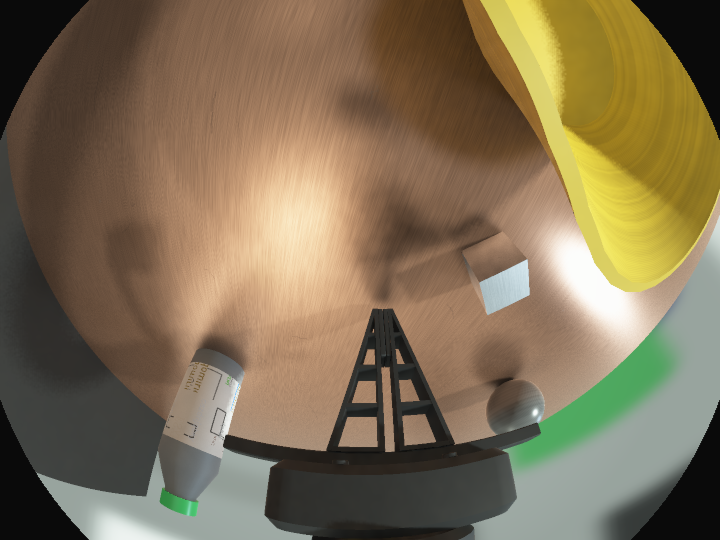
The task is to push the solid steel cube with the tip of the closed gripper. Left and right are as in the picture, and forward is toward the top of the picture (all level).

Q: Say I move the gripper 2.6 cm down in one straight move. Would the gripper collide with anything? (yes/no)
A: yes
